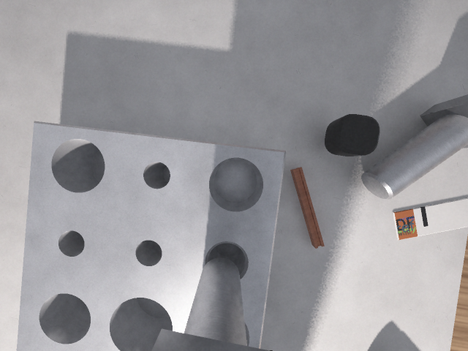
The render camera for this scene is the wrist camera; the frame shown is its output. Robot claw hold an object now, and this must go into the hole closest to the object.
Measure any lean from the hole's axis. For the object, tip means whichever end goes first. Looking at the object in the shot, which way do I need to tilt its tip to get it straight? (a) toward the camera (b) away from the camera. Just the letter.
a
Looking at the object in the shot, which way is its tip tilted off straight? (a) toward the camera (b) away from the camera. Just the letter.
b
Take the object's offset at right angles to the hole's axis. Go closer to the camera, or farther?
Closer.
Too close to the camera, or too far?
Too far.
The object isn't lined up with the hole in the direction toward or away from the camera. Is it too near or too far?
Too far
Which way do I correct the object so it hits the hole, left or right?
right
